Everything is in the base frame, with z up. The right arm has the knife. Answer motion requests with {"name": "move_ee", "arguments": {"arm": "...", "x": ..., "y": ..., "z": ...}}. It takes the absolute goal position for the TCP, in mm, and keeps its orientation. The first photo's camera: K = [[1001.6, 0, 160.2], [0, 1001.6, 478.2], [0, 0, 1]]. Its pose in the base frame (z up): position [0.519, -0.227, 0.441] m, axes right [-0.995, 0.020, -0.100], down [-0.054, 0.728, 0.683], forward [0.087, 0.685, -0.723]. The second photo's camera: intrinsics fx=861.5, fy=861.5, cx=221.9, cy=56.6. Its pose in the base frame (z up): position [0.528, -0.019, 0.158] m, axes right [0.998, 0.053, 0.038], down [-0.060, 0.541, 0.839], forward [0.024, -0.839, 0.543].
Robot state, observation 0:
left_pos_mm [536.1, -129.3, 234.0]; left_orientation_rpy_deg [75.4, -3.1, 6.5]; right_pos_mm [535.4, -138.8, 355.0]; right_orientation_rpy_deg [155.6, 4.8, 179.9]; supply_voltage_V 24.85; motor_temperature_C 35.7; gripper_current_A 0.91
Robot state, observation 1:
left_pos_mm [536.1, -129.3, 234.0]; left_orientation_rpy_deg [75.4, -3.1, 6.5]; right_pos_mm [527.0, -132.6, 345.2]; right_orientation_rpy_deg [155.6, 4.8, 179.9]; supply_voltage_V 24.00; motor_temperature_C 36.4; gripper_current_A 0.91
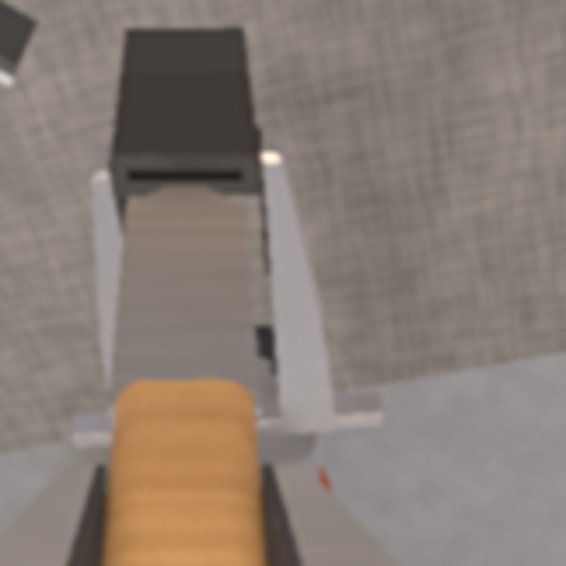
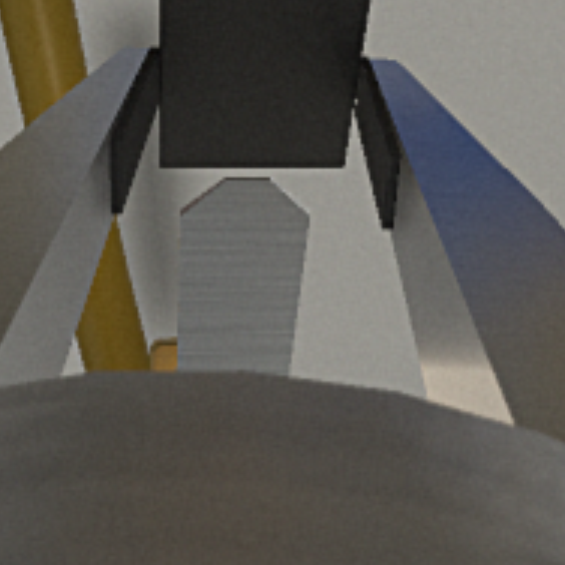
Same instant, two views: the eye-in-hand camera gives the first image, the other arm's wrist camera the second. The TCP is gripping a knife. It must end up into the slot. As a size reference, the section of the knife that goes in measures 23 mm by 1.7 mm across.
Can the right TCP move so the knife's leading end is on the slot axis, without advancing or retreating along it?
{"name": "move_ee", "arguments": {"arm": "right", "x": 527.0, "y": -132.3, "z": 345.2}}
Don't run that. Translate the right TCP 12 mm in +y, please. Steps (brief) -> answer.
Now at [527.0, -132.6, 345.2]
Move by [0.0, 12.0, 0.0]
x: 527.0 + 0.0 = 527.0
y: -132.6 + 12.0 = -120.6
z: 345.2 + 0.0 = 345.2
Answer: {"name": "move_ee", "arguments": {"arm": "right", "x": 527.0, "y": -120.6, "z": 345.2}}
